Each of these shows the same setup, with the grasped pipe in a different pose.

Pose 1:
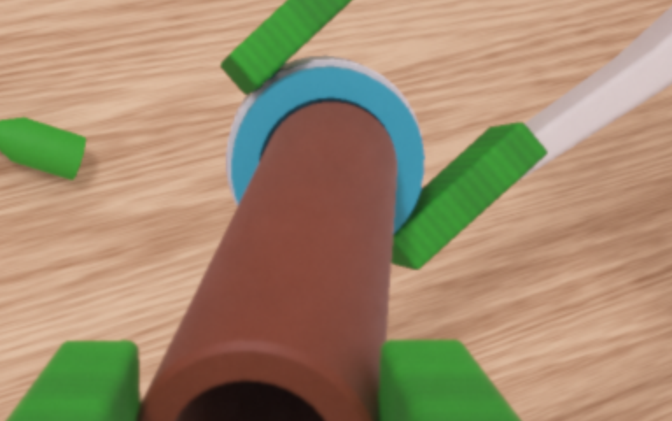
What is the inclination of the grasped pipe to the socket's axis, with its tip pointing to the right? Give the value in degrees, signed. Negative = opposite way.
7
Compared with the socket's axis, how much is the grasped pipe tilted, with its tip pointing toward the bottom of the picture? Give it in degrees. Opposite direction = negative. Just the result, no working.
-7
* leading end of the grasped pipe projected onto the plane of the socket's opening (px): [329, 167]

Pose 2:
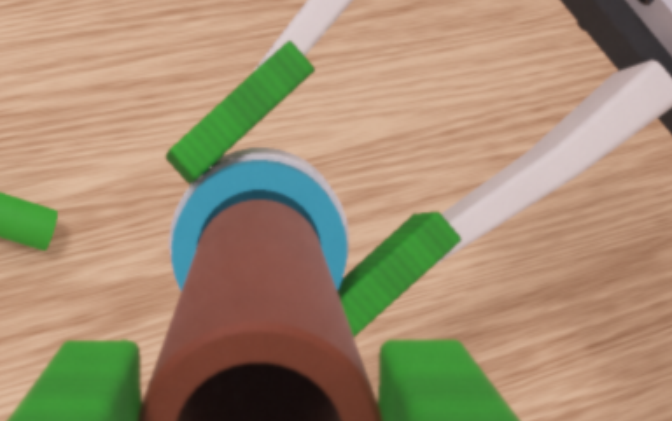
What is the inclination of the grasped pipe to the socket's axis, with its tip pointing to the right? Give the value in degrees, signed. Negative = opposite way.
0
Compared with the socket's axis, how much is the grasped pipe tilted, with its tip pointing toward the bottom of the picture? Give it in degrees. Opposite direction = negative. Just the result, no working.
0
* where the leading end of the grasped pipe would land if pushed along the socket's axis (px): [258, 252]

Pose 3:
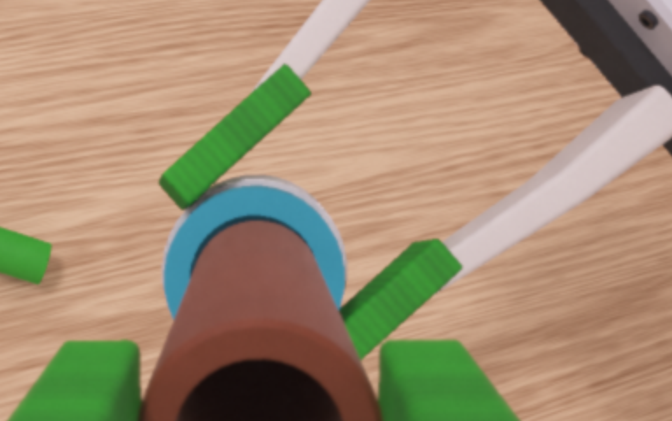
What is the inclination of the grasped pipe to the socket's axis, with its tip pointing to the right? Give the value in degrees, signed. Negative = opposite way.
0
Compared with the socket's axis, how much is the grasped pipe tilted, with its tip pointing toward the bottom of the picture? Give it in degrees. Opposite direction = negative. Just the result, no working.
0
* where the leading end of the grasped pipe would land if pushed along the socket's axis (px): [256, 280]
